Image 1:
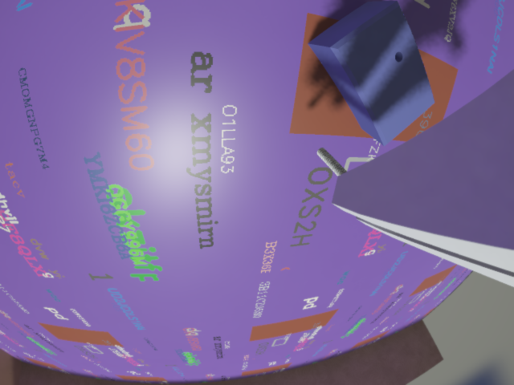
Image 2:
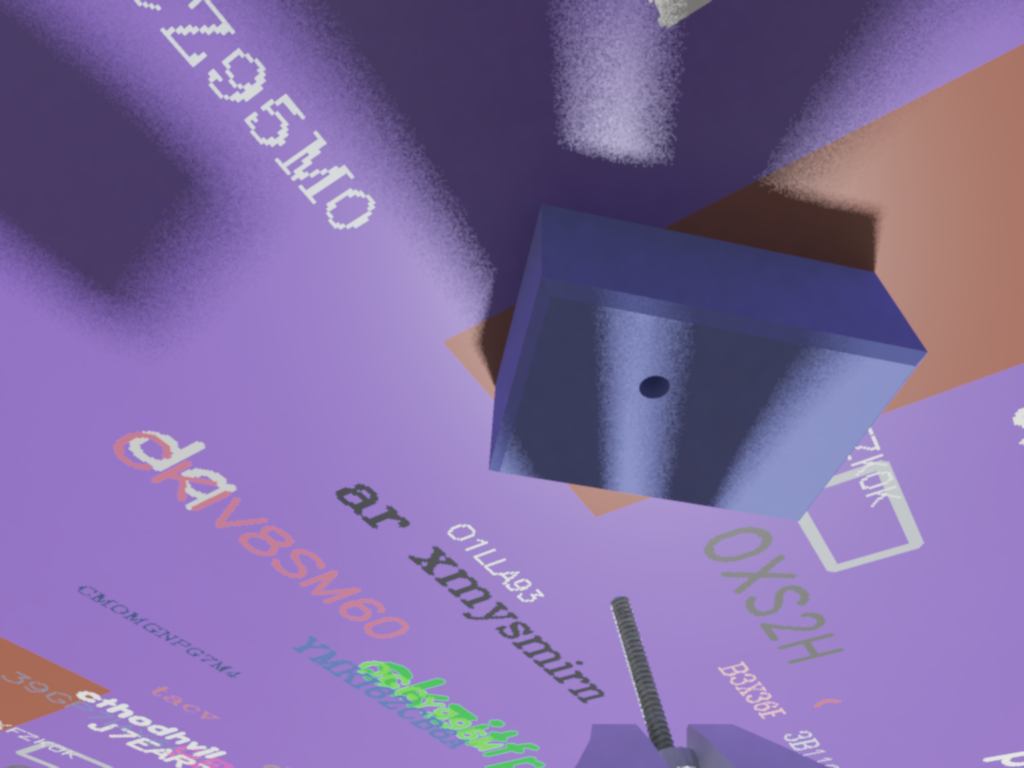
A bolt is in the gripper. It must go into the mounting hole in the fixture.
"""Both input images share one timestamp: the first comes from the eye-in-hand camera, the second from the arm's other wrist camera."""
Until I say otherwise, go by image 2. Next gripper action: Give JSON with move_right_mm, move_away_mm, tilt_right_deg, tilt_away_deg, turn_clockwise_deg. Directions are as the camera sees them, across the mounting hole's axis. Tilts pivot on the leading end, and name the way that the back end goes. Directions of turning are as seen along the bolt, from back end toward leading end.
{"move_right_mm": 7.8, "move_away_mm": -40.5, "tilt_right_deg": -10, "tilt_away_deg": -1, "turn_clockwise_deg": 0}
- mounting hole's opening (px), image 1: (398, 56)
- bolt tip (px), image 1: (320, 151)
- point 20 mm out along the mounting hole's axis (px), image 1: (446, 72)
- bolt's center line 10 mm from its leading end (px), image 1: (338, 169)
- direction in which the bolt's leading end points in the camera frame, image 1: [-0.35, -0.65, 0.68]
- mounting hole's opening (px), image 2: (654, 387)
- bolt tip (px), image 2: (619, 600)
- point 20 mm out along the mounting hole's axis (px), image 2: (680, 531)
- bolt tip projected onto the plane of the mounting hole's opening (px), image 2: (618, 593)
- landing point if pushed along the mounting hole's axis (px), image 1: (318, 149)
